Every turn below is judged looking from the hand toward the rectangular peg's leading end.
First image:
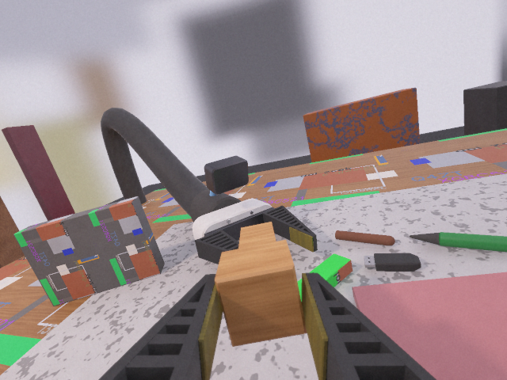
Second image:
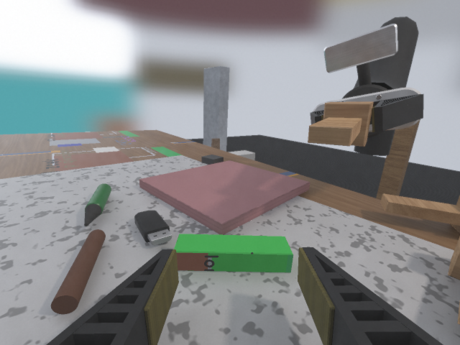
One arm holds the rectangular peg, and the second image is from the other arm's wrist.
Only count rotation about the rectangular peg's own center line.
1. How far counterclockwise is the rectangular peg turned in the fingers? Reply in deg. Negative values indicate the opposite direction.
10.2
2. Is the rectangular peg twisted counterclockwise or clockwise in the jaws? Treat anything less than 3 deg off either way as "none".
counterclockwise
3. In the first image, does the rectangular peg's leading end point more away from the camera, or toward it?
away
